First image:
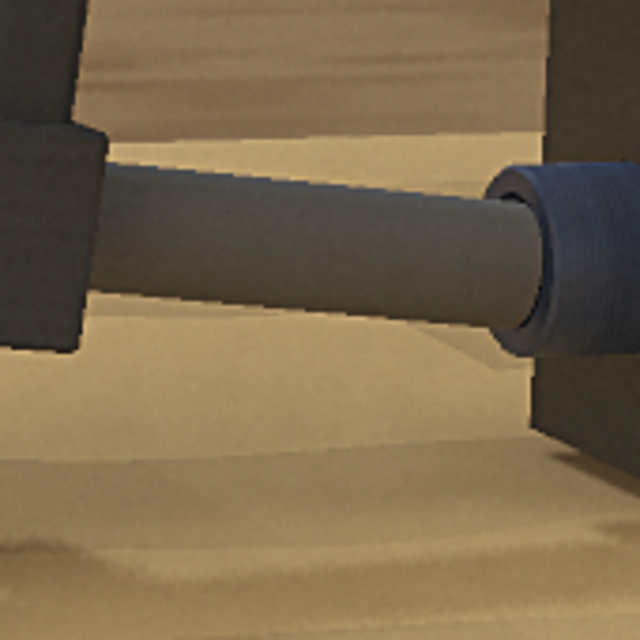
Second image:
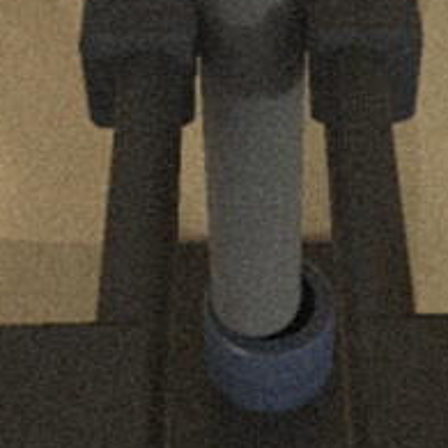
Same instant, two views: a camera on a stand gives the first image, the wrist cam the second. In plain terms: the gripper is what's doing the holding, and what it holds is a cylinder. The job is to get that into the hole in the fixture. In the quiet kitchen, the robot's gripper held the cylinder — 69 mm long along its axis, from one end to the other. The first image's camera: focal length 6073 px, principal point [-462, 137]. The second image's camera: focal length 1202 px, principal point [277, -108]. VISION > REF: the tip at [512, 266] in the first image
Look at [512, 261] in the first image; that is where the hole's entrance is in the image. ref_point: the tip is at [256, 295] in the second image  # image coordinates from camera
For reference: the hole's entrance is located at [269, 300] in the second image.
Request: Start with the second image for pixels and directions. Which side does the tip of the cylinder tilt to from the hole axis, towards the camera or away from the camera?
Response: away
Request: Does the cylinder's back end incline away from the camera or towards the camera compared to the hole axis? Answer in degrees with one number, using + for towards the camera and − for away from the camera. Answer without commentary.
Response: 7
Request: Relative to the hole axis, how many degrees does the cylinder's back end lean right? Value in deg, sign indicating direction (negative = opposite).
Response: 0
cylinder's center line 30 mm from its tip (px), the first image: [164, 232]
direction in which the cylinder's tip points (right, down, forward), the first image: [0.95, 0.09, 0.31]
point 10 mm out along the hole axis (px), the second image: [269, 242]
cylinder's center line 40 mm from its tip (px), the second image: [252, 65]
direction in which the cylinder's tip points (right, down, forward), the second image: [0.00, 0.77, 0.64]
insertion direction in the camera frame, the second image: [-0.01, 0.84, 0.55]
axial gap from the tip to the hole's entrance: 0.8 mm
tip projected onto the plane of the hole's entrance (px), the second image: [256, 300]
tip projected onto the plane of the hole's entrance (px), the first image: [521, 265]
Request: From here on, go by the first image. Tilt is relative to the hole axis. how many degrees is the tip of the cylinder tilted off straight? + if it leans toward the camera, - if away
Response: -2°
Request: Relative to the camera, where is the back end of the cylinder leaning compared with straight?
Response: Toward the camera
